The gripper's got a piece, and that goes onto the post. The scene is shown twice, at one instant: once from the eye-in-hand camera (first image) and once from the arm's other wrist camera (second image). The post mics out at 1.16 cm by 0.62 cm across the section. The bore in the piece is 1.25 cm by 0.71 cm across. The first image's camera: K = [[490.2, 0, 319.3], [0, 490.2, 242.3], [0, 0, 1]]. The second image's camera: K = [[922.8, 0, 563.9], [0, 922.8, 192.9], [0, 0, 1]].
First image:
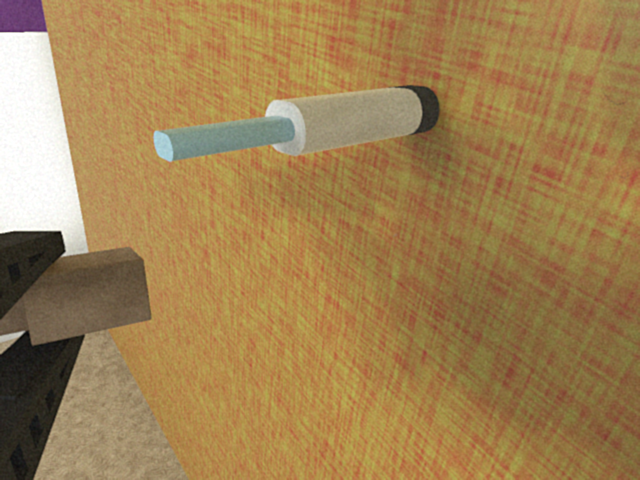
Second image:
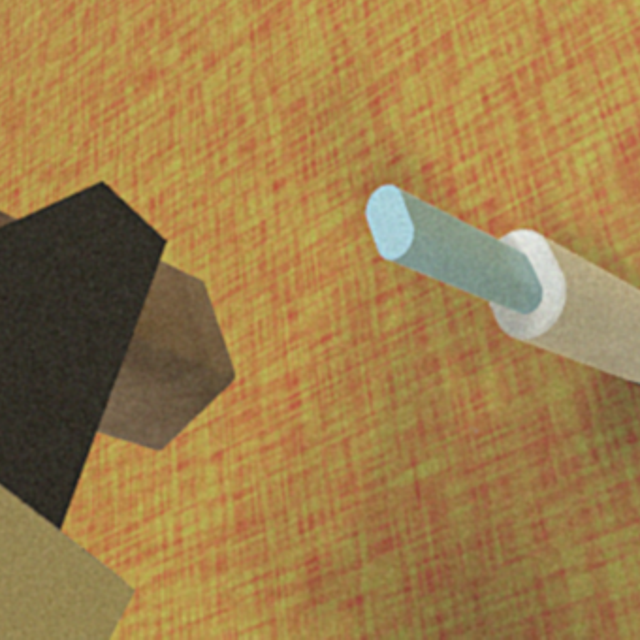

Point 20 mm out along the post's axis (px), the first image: (69, 159)
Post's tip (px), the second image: (389, 221)
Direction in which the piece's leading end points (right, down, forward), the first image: [0.87, -0.15, 0.47]
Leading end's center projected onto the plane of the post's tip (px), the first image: (190, 266)

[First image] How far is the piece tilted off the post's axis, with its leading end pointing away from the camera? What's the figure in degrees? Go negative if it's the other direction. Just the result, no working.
-6

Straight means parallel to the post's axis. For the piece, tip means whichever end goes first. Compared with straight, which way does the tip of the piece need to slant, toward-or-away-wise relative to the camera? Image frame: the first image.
Away from the camera
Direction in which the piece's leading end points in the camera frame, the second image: [0.50, 0.46, 0.74]
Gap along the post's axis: 12.2 mm

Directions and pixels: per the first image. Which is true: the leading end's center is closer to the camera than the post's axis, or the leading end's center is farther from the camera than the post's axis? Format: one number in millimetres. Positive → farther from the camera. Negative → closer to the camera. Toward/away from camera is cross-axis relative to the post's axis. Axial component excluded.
+2.3
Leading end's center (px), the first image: (140, 281)
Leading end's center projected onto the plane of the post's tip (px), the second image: (256, 378)

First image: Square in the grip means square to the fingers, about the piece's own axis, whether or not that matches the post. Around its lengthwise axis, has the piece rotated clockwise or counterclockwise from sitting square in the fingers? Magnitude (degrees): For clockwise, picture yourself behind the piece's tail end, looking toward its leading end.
Counterclockwise, 13°
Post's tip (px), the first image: (163, 146)
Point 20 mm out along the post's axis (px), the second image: (278, 170)
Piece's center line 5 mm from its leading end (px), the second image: (150, 349)
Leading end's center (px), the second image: (182, 362)

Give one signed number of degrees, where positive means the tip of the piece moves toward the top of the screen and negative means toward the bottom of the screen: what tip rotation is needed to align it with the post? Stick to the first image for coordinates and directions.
6

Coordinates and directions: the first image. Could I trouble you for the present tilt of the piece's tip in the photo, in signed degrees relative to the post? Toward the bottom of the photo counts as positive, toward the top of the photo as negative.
+6°

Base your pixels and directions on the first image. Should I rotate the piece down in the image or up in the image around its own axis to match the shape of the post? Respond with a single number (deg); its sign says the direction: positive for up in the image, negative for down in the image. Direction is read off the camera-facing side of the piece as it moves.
-12

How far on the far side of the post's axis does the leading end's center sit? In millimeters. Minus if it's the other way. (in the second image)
+13.7

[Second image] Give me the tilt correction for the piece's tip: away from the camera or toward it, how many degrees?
Away from the camera, 3°

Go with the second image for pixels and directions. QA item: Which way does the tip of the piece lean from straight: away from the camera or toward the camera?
The tip leans 3° toward the camera.
